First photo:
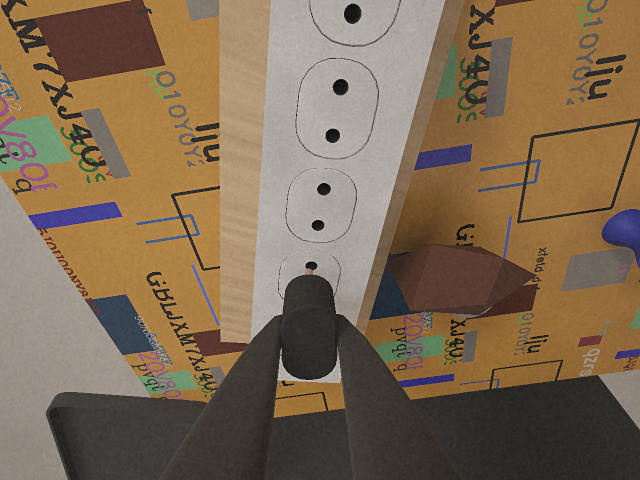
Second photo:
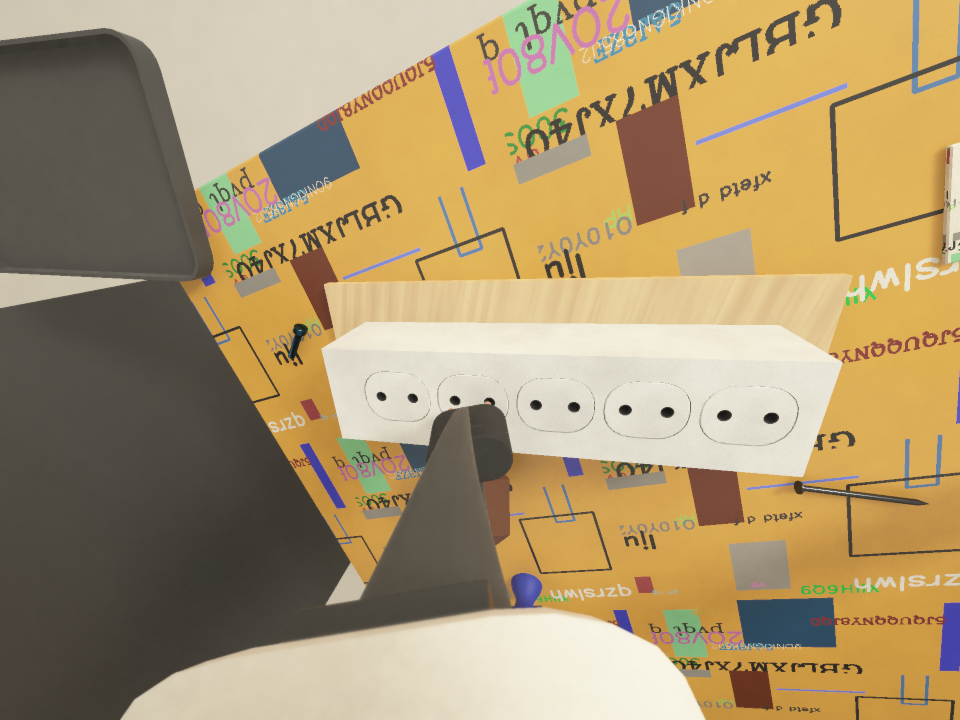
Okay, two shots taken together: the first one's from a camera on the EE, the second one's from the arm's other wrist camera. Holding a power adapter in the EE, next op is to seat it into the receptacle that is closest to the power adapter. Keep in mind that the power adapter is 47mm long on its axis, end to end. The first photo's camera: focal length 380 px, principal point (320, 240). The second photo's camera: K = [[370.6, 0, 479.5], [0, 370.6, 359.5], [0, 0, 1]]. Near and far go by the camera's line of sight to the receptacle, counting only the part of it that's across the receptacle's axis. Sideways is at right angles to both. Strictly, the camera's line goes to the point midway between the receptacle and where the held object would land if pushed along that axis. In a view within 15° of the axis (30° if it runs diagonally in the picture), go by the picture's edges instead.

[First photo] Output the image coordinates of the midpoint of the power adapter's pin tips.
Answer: (309, 289)

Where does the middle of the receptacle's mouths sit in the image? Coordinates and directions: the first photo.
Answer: (309, 280)

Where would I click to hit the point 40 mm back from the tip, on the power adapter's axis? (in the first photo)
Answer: (309, 334)

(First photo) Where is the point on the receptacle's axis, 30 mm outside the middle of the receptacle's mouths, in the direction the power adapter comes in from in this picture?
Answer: (310, 322)

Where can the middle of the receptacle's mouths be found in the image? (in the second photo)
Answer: (472, 401)

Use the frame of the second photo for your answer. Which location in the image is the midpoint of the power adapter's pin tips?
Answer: (469, 408)

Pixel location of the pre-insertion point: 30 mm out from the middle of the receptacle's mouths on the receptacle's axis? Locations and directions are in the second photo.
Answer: (457, 433)

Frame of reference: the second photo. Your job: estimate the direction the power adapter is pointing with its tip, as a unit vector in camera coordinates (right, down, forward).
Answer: [-0.03, -0.34, 0.94]

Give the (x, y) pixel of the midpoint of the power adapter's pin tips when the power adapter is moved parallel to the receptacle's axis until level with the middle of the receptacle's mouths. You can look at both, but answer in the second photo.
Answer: (472, 401)

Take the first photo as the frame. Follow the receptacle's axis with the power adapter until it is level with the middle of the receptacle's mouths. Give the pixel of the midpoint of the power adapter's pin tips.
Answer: (308, 280)

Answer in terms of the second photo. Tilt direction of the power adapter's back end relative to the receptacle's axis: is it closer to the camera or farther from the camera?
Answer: Closer

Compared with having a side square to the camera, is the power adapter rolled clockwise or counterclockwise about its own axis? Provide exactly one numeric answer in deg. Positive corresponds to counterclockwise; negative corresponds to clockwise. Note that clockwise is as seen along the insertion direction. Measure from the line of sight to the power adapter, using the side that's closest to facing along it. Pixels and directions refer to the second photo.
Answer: 10.6

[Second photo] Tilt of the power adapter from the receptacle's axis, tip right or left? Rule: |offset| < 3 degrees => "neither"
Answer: Left

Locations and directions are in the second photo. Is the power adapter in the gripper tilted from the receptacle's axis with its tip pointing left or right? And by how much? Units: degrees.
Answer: Left, 11.4 degrees

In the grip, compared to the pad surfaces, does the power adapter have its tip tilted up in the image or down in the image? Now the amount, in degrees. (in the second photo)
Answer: Hard to tell from this view: probably between 10.0 degrees up and 25.0 degrees down. I'd look again from closer, or from another side.

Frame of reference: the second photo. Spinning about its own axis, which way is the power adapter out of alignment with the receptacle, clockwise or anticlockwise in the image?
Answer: It's out anticlockwise.

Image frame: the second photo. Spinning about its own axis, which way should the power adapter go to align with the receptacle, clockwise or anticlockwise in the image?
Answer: It should go clockwise.

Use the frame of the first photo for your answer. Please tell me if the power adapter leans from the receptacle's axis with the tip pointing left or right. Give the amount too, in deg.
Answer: Right, 0.8 degrees

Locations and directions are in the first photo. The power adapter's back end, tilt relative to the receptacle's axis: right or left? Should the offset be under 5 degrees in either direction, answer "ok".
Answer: ok
